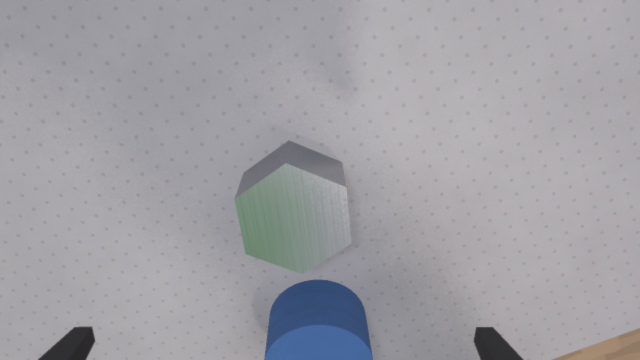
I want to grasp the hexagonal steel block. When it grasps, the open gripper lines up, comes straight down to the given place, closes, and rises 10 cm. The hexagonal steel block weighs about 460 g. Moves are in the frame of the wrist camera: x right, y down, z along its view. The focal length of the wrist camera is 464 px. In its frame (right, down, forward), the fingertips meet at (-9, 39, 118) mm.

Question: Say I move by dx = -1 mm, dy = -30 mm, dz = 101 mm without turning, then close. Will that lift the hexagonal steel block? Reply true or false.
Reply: true

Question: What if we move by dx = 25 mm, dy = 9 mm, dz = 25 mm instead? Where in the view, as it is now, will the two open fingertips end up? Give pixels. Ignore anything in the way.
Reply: (215, 335) and (527, 335)

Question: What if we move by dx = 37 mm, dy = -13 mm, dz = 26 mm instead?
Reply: (256, 262) and (566, 263)

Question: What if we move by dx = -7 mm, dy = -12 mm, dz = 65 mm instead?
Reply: (157, 249) and (403, 250)

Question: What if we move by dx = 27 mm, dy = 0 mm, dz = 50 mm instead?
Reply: (236, 287) and (502, 288)

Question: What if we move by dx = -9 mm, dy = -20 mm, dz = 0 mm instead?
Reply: (59, 254) and (440, 256)

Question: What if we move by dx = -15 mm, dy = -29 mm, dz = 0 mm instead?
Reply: (35, 219) and (417, 221)

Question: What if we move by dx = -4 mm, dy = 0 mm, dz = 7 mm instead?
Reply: (90, 325) and (451, 325)

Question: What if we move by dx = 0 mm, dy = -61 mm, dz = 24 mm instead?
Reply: (131, 107) and (449, 111)
